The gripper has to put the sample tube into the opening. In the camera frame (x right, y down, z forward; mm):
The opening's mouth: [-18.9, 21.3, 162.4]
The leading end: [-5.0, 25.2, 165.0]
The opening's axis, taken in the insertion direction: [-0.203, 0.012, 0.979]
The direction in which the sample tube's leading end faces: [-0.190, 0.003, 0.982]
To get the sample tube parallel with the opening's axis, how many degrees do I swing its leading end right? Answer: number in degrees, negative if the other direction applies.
-1
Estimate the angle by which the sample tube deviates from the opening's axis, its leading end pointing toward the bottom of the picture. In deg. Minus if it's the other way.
-1
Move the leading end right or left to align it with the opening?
Left
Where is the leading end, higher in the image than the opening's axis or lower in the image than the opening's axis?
Lower
